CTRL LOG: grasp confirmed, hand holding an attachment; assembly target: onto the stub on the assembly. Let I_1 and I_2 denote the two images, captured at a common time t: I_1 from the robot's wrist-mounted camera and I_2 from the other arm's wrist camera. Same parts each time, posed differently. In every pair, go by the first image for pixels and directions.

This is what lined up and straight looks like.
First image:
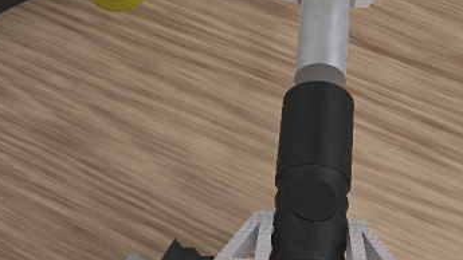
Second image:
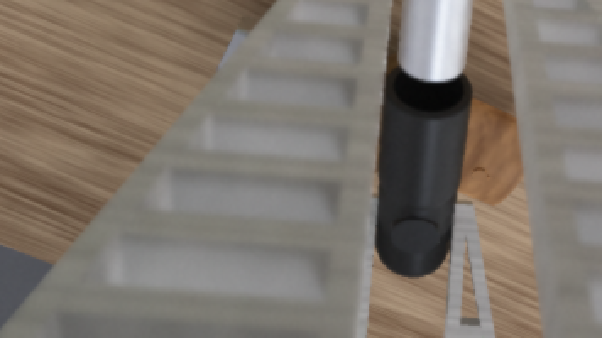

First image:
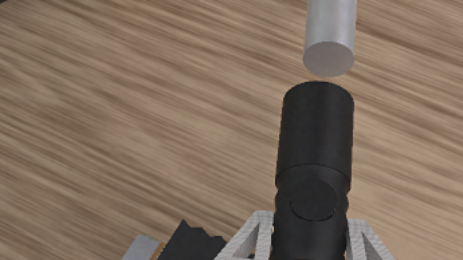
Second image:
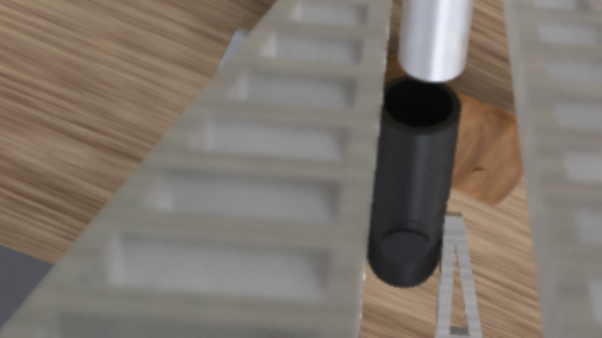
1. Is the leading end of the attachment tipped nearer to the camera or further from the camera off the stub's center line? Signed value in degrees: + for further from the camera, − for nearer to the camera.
0
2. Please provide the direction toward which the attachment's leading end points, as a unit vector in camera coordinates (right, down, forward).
[0.08, -0.89, 0.44]
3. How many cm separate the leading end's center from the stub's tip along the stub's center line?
1.2 cm

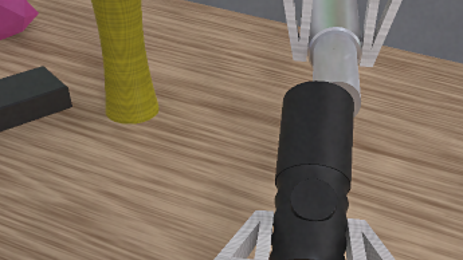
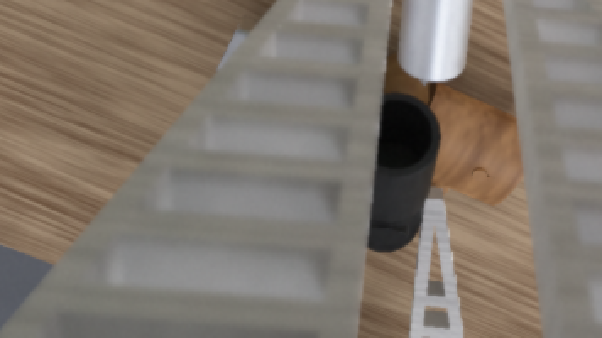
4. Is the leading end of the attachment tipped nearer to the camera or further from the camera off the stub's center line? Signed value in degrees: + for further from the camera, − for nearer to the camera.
-21
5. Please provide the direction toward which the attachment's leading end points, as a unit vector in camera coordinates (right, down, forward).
[0.08, -0.89, 0.44]
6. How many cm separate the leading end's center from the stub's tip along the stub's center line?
1.2 cm

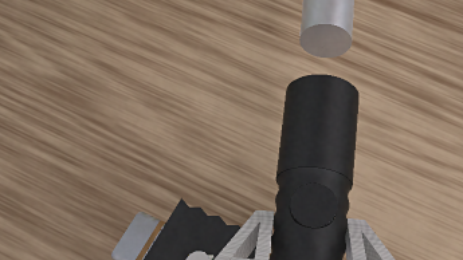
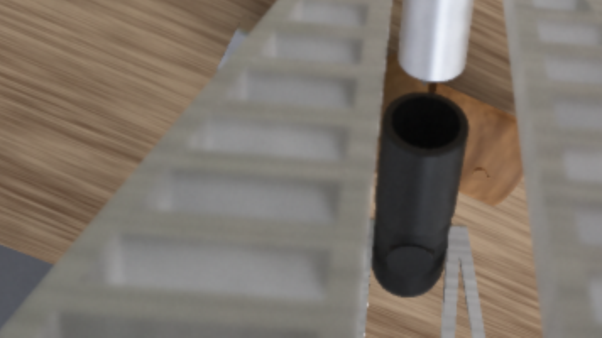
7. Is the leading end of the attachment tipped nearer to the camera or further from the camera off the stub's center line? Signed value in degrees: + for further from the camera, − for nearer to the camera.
-3
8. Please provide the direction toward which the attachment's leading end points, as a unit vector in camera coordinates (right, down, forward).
[0.10, -0.94, 0.32]
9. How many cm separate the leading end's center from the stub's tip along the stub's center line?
1.4 cm

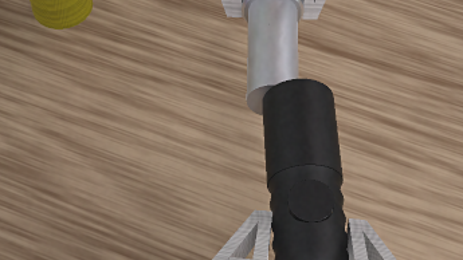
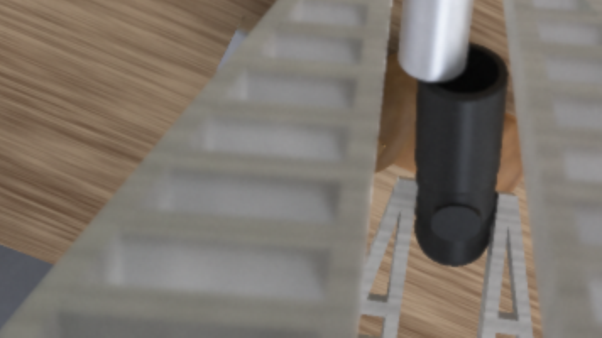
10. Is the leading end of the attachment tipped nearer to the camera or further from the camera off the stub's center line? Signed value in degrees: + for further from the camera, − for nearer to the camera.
0
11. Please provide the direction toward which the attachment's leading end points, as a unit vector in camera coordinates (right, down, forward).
[-0.06, -0.91, 0.41]
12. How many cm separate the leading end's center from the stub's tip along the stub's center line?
0.1 cm

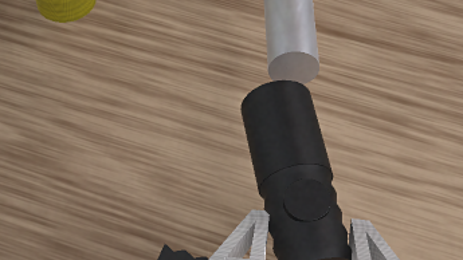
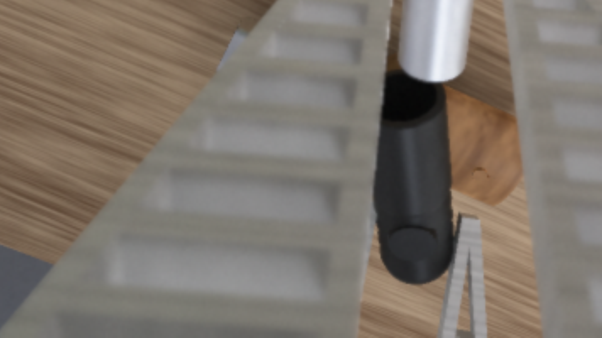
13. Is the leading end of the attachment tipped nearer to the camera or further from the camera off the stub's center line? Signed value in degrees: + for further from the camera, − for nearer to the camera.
-1
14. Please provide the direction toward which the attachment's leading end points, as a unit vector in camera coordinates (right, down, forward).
[-0.20, -0.89, 0.41]
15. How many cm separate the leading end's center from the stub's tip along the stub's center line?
0.9 cm
